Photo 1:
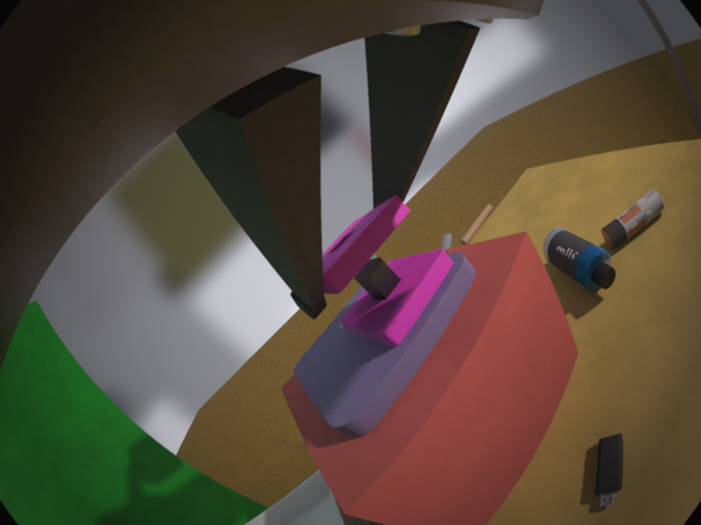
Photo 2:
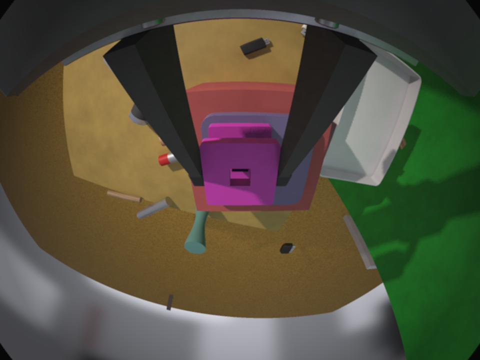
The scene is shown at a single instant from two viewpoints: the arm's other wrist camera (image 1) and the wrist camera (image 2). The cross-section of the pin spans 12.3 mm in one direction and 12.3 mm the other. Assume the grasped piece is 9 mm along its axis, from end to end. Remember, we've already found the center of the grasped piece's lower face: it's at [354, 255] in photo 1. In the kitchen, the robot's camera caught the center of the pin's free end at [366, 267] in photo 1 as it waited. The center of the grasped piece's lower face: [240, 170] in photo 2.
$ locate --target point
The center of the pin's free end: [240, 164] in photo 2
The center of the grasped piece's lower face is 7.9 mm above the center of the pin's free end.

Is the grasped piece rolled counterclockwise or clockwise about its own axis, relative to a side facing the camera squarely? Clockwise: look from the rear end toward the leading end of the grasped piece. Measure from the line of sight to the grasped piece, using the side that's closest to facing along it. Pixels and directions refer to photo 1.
Counterclockwise
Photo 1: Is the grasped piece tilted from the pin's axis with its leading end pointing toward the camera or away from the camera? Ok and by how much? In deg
0 degrees
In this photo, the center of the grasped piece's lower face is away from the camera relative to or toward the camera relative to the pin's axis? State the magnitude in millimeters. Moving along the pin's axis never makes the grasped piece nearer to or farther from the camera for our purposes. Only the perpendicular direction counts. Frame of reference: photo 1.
0.0 mm
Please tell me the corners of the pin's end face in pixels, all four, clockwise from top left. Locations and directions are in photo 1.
[368, 260], [380, 256], [363, 276], [353, 277]
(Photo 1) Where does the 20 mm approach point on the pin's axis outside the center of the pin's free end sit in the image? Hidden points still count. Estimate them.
[336, 237]
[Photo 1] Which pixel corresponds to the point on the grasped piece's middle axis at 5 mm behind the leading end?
[347, 248]
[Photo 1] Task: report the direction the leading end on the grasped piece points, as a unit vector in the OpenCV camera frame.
[0.68, 0.70, 0.21]
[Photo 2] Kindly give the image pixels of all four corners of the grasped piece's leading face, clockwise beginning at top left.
[201, 138], [278, 138], [271, 197], [209, 197]
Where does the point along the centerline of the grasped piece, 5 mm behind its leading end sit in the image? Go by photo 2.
[240, 174]
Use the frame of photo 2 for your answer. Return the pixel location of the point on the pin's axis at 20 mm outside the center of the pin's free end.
[240, 180]
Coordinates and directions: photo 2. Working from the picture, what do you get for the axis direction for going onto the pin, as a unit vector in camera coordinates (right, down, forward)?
[0.00, -0.58, 0.82]
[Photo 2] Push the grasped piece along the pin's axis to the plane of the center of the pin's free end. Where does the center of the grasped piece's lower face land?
[240, 164]
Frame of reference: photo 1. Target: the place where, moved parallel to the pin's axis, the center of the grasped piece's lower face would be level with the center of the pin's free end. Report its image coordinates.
[366, 267]
